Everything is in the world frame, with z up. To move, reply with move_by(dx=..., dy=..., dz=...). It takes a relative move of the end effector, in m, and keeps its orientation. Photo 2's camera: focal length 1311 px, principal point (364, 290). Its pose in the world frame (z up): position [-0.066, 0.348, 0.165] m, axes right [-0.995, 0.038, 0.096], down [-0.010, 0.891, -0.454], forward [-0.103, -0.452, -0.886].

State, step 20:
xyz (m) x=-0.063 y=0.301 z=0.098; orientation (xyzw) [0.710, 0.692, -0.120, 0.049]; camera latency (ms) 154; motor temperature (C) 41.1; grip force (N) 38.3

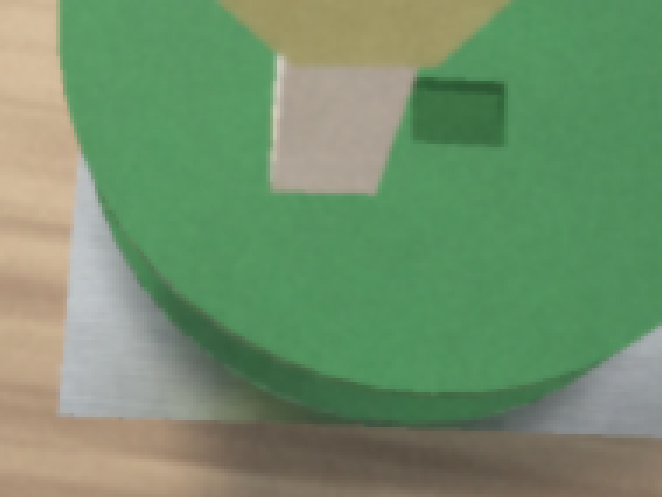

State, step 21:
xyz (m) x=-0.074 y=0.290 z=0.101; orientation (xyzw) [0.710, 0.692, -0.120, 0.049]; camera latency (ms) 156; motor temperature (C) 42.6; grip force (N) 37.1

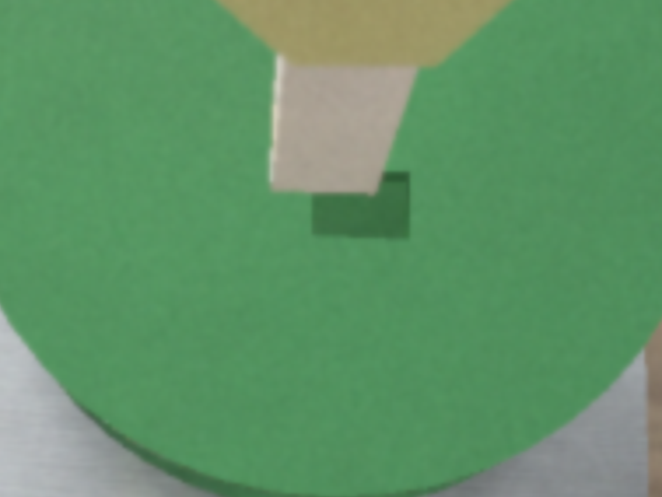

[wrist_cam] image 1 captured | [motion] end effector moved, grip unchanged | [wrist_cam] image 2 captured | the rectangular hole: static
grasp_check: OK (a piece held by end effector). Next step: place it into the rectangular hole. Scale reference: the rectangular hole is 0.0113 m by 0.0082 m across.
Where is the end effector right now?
x=-0.074 y=0.290 z=0.101
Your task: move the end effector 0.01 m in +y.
move_by(dx=0.000, dy=0.010, dz=0.000)
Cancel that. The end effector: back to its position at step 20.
move_by(dx=0.011, dy=0.011, dz=-0.003)
